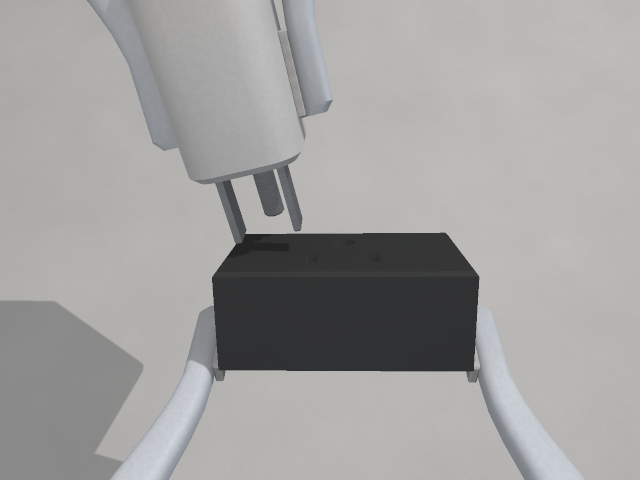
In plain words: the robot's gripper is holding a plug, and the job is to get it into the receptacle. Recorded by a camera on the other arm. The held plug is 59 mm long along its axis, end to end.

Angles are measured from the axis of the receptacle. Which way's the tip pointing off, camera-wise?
Away from the camera.
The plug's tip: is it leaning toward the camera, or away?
away
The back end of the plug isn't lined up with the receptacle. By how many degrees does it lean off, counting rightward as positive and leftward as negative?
-13°
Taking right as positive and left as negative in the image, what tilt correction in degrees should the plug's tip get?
-13°
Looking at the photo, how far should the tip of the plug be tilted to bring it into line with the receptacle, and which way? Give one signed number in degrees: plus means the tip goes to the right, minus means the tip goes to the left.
-13°
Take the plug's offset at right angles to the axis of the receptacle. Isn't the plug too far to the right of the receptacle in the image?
No
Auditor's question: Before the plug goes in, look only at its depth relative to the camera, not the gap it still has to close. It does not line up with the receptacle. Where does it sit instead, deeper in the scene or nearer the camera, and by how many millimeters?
Deeper in the scene, 7.1 mm
